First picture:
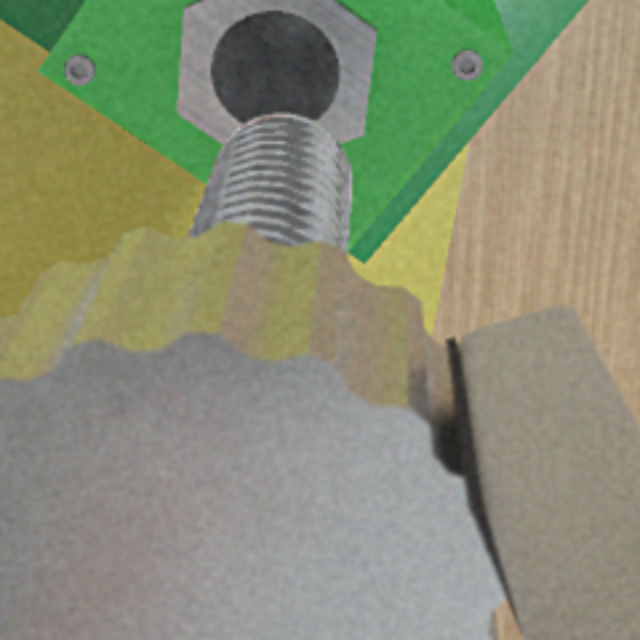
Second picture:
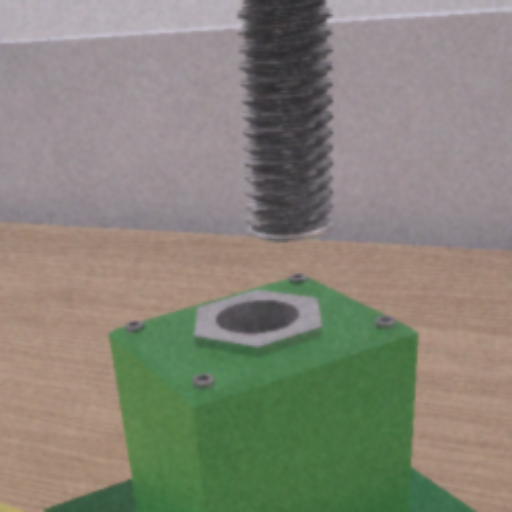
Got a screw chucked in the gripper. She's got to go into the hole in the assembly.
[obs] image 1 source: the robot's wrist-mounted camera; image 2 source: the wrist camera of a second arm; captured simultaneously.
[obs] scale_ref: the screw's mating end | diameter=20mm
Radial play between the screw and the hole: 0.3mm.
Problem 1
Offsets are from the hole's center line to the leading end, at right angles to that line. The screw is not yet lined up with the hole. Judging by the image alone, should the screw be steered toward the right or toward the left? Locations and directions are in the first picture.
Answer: Toward the left

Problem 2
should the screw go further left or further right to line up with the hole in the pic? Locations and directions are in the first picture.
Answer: further left

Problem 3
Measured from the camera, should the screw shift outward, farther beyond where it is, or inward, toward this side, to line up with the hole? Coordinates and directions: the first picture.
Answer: Inward
